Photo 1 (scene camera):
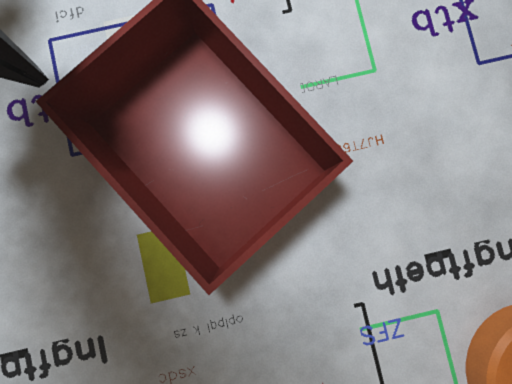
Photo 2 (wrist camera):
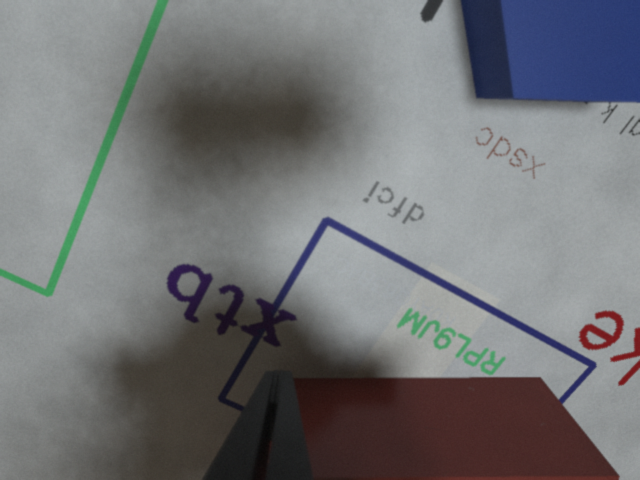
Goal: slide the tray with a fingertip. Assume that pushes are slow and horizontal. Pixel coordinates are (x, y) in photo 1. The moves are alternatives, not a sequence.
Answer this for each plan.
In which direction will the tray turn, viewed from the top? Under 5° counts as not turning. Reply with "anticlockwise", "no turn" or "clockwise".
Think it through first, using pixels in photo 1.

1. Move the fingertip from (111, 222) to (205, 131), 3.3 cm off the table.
Center of mass: (203, 143)
Looking along the push, its line passes 0.1 cm right of the center of mass.
That leaves almost no lever to turn it.
Answer: no turn

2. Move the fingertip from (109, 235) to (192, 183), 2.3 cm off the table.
Center of mass: (203, 143)
Looking along the push, its line passes 2.0 cm right of the center of mass.
Pushing on the right turns it counterclockwise.
Answer: anticlockwise

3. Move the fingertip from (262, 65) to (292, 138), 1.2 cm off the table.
Center of mass: (203, 143)
Looking along the push, its line passes 5.6 cm left of the center of mass.
Pushing on the left turns it clockwise.
Answer: clockwise

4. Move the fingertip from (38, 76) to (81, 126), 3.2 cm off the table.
Center of mass: (203, 143)
Looking along the push, its line passes 4.8 cm right of the center of mass.
Pushing on the right turns it counterclockwise.
Answer: anticlockwise

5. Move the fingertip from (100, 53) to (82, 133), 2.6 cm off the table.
Center of mass: (203, 143)
Looking along the push, its line passes 7.2 cm right of the center of mass.
Pushing on the right turns it counterclockwise.
Answer: anticlockwise
